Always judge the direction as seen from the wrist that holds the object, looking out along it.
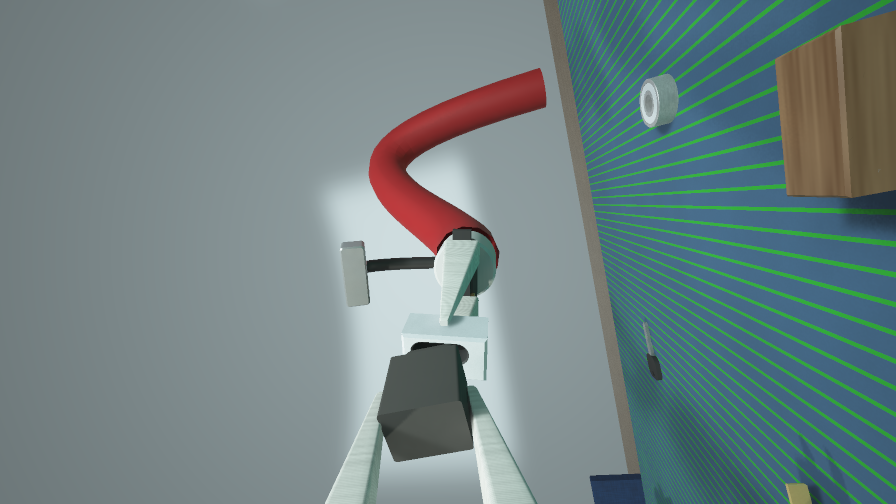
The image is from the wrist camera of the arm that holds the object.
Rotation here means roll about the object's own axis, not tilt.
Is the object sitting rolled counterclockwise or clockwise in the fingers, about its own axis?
counterclockwise
